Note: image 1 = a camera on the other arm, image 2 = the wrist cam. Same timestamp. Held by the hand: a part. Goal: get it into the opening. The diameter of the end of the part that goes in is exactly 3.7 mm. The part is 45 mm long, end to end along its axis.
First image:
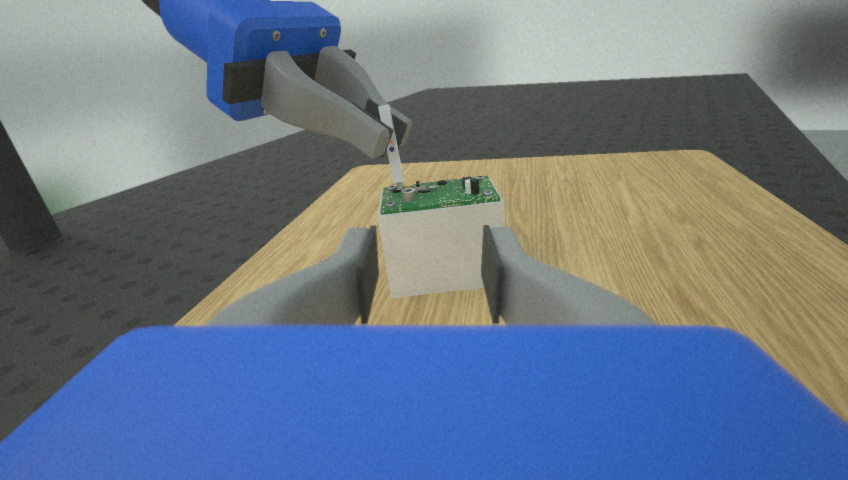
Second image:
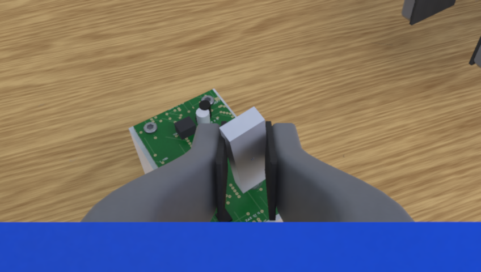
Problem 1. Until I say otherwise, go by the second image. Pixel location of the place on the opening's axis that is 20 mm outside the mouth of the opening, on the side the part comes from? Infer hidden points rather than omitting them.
[254, 141]
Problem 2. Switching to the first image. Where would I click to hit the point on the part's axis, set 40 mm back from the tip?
[385, 114]
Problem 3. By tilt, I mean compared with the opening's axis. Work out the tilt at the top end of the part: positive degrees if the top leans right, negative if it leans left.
-3°
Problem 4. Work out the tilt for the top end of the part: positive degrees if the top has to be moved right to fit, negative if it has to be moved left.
+3°
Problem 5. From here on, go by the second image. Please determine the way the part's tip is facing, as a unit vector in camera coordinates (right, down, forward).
[0.09, 0.46, 0.88]
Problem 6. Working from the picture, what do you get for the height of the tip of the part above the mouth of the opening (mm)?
0 mm
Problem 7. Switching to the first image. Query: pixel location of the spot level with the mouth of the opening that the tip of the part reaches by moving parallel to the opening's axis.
[400, 189]
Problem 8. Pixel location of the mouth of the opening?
[408, 190]
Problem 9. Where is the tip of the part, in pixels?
[400, 189]
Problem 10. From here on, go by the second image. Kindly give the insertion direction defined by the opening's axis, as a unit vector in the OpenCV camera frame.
[0.00, 0.58, 0.81]
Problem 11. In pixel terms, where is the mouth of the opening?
[252, 172]
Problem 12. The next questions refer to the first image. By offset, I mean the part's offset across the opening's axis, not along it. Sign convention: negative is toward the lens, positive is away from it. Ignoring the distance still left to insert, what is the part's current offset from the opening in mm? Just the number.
3
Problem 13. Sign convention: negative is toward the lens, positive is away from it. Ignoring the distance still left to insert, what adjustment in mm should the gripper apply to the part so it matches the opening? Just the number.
-3
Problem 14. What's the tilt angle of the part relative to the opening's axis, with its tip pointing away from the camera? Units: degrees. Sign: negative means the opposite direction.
-9
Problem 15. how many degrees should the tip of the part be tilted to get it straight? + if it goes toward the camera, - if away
-9°
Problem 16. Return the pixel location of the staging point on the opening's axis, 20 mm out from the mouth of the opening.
[403, 154]
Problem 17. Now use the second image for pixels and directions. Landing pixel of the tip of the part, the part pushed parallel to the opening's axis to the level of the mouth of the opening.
[253, 184]
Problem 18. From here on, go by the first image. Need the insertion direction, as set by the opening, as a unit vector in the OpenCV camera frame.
[0.11, 0.89, 0.44]
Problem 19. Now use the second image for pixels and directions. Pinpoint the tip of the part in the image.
[253, 183]
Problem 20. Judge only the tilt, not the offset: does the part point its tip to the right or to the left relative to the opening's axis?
right
